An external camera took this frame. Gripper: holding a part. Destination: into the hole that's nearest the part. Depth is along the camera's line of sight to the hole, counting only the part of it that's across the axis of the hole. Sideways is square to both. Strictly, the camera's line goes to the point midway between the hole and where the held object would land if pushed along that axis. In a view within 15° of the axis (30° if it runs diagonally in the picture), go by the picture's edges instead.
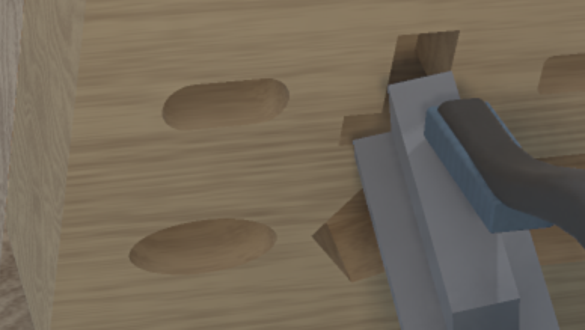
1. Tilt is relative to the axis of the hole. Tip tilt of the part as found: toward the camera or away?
As found, the tip is tilted 16° toward the camera.

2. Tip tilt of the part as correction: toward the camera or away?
As correction, the tip should be tilted 16° away from the camera.

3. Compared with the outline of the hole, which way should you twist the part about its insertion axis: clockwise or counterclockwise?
Twist it clockwise.

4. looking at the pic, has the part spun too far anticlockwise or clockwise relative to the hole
anticlockwise

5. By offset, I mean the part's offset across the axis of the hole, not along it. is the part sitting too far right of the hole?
no

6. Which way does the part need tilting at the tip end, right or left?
Left

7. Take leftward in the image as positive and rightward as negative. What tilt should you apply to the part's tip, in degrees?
9°

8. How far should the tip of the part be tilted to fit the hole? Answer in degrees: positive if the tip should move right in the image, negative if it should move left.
-9°
